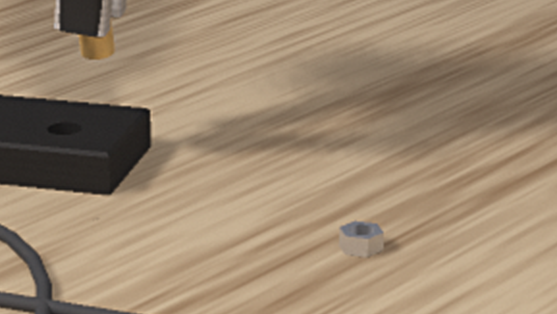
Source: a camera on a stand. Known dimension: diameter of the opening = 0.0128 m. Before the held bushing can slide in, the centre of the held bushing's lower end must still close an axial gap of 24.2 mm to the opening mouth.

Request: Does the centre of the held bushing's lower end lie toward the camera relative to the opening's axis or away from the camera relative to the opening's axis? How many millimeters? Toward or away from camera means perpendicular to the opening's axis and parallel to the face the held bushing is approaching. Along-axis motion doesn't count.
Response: Away, 12.3 mm

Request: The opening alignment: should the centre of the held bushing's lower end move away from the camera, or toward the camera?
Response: Toward

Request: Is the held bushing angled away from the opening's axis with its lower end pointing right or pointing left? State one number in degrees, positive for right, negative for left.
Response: 5

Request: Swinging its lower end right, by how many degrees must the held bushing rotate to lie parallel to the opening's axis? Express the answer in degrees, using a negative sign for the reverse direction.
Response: -5

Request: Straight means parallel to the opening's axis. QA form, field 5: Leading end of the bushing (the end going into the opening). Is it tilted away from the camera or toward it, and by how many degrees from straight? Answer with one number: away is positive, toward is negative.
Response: 9°

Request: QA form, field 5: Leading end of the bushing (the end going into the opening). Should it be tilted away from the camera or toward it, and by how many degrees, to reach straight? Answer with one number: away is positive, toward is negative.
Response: -9°

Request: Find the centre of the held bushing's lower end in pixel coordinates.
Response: (97,51)

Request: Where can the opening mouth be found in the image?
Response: (64,128)

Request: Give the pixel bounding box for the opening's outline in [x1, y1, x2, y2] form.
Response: [46, 122, 82, 135]

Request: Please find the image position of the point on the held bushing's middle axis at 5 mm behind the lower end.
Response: (96,39)

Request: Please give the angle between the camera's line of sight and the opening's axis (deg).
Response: 69°

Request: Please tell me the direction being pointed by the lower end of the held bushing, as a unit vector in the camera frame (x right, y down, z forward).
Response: [0.09, 0.78, 0.62]

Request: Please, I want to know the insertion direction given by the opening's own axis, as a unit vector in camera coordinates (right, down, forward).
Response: [0.01, 0.87, 0.49]

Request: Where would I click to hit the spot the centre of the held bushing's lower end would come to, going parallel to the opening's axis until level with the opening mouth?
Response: (100,115)
